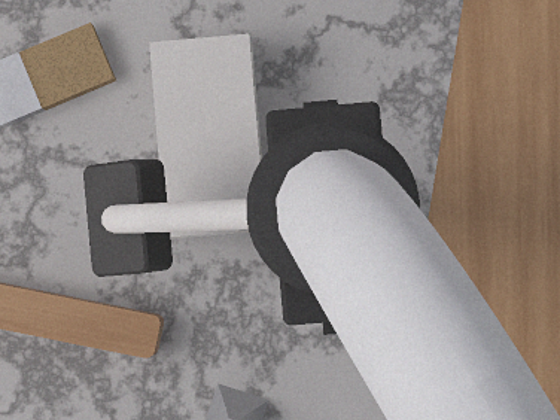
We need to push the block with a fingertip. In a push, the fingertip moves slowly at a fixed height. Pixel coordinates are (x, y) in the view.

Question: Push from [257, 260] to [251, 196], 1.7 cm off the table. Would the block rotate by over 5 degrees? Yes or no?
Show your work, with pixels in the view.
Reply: In the view, it goes mostly up.
The center of mass is at [210, 138].
The push's line passes right of the center of mass.
Pushing up, right of the center of mass, turns it counterclockwise.
Answer: Yes
